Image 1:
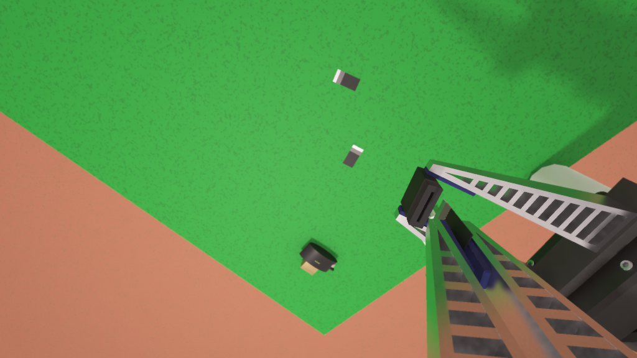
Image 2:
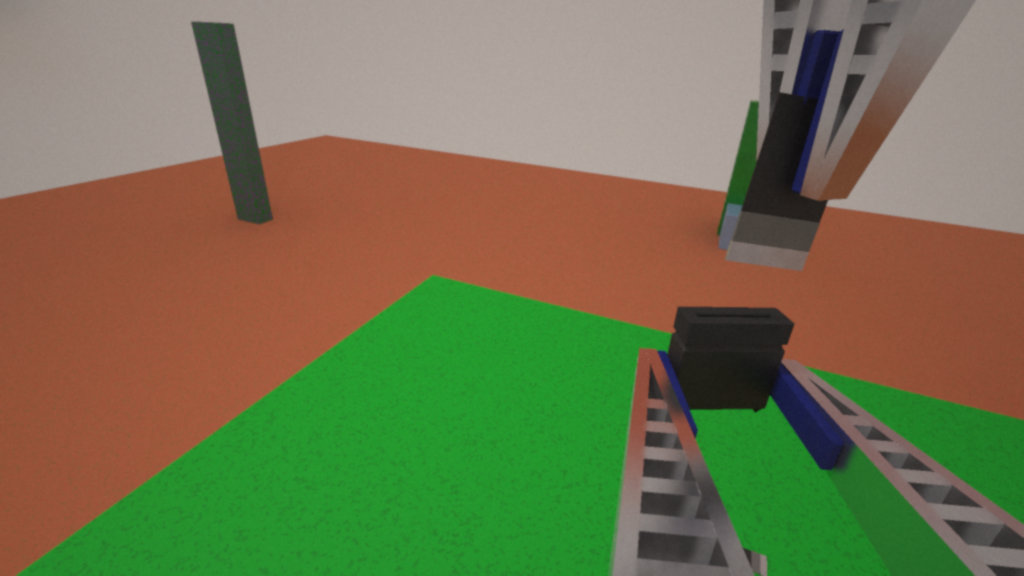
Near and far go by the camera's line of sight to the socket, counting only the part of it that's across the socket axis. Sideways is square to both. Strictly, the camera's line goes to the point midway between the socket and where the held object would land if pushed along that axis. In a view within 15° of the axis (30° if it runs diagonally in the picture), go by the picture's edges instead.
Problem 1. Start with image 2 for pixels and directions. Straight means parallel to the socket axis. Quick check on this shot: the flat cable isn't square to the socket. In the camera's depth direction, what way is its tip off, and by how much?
Toward the camera, 7°
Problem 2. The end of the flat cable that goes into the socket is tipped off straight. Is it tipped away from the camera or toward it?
toward
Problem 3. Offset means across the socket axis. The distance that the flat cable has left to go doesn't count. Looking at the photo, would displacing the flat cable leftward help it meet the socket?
Yes
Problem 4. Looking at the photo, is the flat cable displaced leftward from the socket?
No
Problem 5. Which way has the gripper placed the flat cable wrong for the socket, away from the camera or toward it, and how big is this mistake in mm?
Away from the camera, 1.5 mm.
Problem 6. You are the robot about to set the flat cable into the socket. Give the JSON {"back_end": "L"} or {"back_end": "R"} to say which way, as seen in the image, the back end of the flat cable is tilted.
{"back_end": "R"}
